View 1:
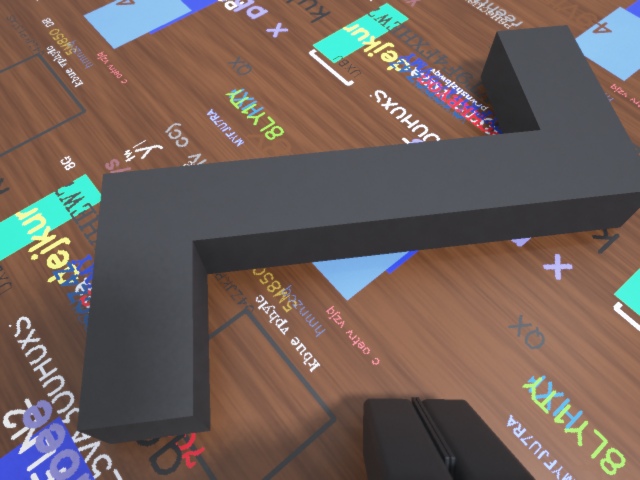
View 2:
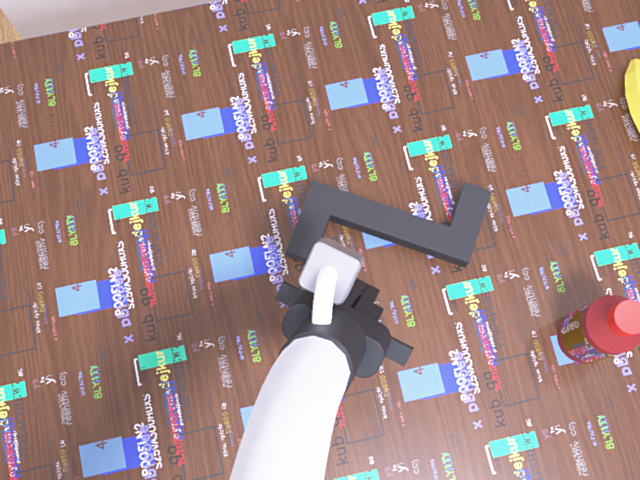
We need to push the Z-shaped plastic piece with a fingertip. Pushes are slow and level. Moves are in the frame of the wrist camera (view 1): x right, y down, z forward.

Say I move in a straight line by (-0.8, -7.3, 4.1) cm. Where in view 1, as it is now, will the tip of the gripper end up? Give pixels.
(370, 172)

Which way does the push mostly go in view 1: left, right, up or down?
up

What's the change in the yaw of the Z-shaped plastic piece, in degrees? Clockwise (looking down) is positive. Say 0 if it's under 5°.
0

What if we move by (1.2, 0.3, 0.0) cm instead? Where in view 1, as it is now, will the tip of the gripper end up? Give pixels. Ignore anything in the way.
(458, 440)
